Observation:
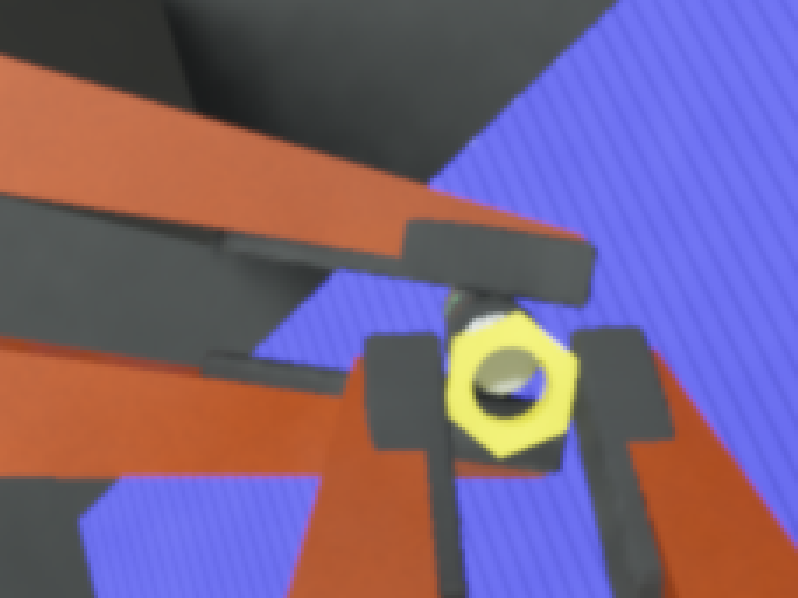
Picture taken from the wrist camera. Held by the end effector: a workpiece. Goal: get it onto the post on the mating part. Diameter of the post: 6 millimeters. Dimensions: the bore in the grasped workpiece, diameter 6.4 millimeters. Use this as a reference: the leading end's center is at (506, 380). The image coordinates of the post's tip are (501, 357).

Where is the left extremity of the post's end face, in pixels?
(465, 357)

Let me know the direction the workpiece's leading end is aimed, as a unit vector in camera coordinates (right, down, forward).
[-0.13, 0.00, 0.99]

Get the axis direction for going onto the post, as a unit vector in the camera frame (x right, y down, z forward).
[-0.08, 0.00, 1.00]

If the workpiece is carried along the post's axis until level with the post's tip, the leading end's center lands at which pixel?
(506, 380)

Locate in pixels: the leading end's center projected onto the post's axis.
(501, 357)

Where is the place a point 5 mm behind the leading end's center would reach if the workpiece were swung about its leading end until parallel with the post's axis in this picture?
(508, 385)

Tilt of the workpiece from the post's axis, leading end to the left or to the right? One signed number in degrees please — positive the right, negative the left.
-3

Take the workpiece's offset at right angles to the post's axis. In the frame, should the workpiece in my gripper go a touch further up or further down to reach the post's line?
up

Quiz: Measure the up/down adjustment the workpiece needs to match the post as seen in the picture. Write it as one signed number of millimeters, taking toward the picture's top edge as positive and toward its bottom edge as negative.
+1.9 mm

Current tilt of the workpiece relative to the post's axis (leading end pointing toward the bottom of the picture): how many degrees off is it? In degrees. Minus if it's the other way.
0
